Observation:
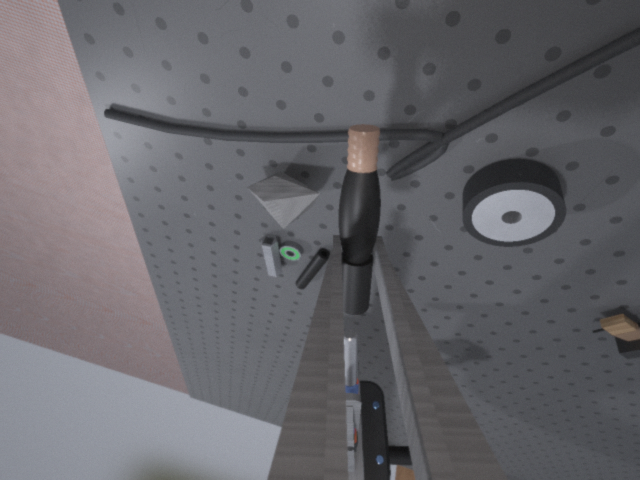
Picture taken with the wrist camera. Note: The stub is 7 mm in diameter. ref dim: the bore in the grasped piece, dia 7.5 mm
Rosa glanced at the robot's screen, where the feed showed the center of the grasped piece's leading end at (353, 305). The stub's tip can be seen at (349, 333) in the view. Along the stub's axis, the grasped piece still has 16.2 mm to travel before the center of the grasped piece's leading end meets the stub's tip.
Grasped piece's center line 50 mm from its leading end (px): (360, 194)
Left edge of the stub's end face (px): (343, 333)
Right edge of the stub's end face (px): (356, 333)
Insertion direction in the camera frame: [0.04, 0.85, 0.52]
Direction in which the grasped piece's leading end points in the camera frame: [0.00, 0.85, 0.52]
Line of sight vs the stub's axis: 43 degrees
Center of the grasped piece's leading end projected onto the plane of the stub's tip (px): (353, 333)
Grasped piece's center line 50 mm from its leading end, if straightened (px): (354, 194)
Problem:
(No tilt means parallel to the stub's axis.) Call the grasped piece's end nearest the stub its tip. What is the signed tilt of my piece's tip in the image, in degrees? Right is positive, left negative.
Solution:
-2°
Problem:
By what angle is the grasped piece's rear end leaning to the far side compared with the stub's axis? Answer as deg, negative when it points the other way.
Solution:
0
